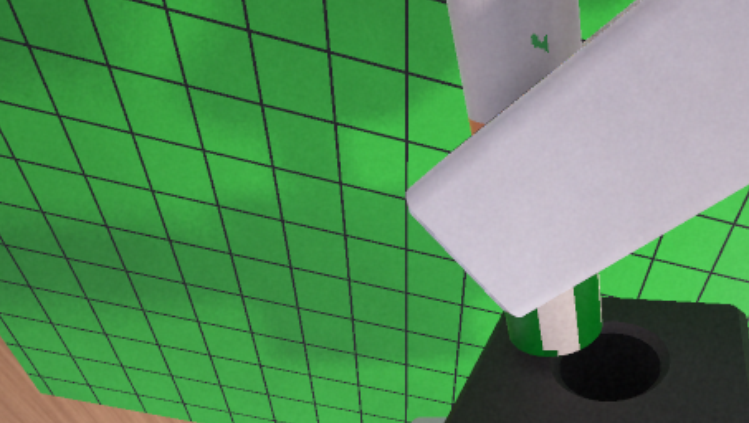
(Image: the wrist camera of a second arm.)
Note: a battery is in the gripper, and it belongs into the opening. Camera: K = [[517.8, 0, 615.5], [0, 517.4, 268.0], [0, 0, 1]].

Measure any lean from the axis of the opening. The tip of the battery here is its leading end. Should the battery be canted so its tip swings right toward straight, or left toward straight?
Left
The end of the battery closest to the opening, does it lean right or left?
It leans right.
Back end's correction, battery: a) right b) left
a
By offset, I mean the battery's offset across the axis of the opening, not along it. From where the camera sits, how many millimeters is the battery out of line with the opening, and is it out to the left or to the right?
7.7 mm, to the left
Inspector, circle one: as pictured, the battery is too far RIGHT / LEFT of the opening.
Left
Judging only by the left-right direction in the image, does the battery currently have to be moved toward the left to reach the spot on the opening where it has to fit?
No
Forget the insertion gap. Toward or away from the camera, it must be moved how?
Toward the camera
